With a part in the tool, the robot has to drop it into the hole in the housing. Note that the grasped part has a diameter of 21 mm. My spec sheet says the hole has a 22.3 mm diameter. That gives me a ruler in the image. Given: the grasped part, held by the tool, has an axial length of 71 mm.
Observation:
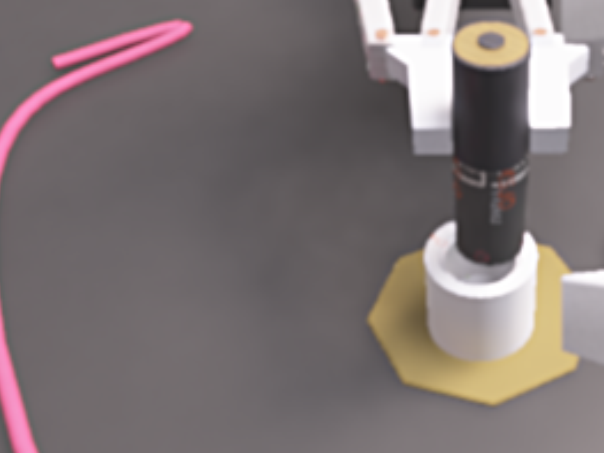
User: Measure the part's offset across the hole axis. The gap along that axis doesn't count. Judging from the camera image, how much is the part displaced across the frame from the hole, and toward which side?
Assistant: 2.9 mm toward the right
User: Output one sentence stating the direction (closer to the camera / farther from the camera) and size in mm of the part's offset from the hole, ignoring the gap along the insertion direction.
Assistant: The part is 2.7 mm closer to the camera.
